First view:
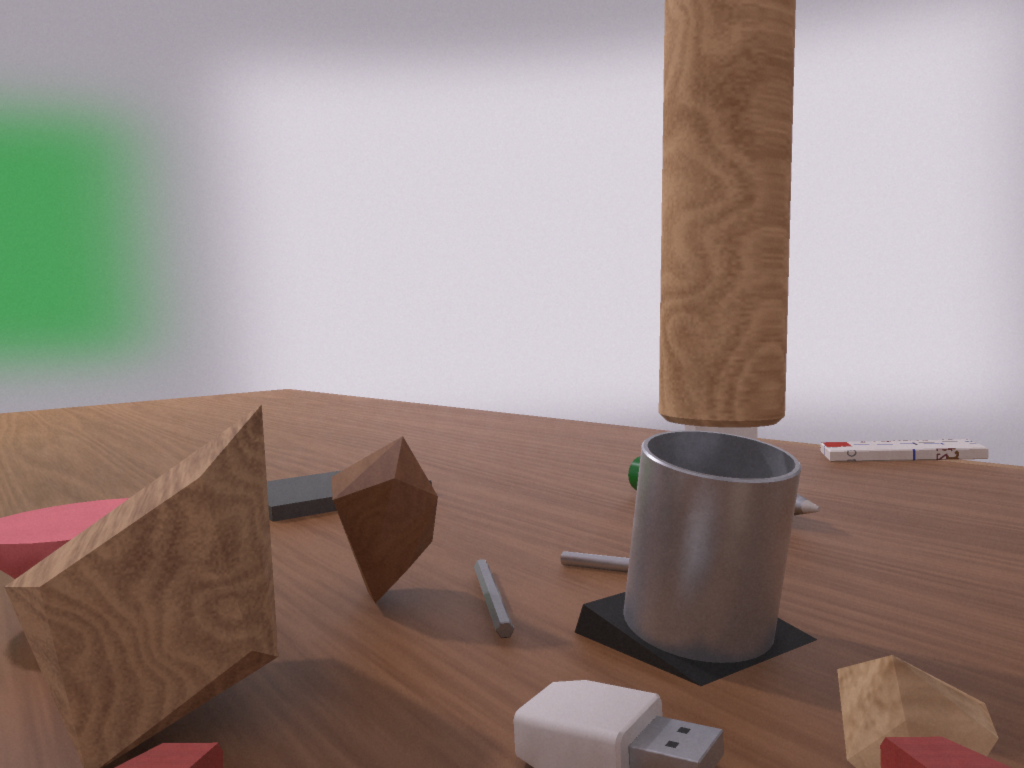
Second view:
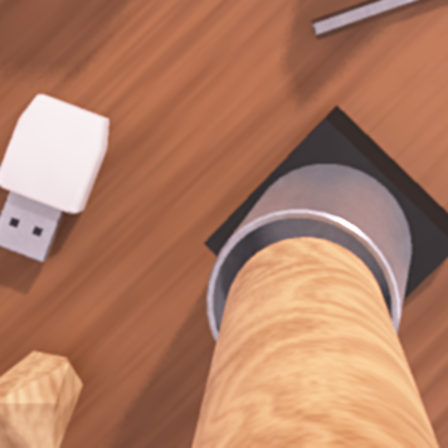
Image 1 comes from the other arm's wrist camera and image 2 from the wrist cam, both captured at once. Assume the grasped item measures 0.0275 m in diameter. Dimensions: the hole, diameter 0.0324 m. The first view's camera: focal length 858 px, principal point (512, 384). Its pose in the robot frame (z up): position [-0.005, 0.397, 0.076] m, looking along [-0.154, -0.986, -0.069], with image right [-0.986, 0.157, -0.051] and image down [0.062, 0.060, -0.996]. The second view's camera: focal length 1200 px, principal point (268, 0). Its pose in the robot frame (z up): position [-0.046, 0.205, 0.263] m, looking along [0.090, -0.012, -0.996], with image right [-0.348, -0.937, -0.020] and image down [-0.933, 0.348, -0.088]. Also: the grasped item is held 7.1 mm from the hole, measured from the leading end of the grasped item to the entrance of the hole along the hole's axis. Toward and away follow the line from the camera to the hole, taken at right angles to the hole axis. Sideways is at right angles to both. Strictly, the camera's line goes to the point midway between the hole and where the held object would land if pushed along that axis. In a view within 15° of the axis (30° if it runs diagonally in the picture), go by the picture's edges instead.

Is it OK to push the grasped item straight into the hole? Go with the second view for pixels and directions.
No. Tilt the grasped item's tail end 6° left and 9° farther from the camera, pivoting on its tip. Then push it straight in.
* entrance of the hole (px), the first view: (720, 453)
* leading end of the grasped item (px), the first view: (720, 420)
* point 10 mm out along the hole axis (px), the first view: (725, 410)
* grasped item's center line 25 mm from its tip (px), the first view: (722, 308)
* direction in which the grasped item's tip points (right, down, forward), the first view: [0.00, 1.00, 0.08]
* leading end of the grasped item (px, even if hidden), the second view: (304, 316)
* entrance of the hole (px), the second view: (301, 307)
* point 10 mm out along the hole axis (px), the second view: (293, 325)
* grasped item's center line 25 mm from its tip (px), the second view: (307, 353)
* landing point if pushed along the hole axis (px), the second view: (310, 303)
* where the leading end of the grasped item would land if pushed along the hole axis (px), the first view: (716, 450)
